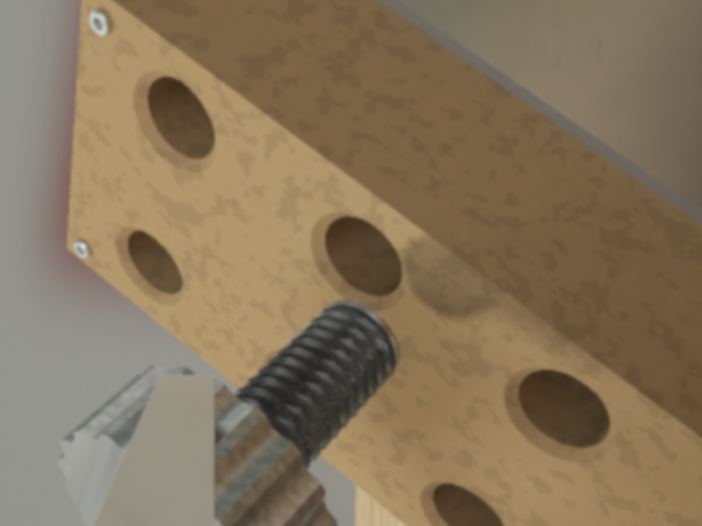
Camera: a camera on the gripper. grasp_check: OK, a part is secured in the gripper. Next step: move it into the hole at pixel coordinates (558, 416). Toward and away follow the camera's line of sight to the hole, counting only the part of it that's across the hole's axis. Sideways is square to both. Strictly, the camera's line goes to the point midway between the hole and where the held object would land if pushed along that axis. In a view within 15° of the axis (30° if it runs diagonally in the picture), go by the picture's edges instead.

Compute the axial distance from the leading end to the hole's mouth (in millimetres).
13.5 mm
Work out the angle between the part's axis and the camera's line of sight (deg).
52.9°
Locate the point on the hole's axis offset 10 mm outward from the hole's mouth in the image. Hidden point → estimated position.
x=530, y=454
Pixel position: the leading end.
x=362, y=337
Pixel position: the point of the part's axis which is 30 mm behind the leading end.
x=247, y=453
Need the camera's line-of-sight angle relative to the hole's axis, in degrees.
49.1°
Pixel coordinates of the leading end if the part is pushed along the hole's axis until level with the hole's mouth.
x=406, y=292
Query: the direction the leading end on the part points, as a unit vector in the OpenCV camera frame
[0.59, -0.57, 0.57]
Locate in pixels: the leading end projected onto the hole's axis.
x=520, y=468
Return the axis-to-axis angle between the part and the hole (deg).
0.0°
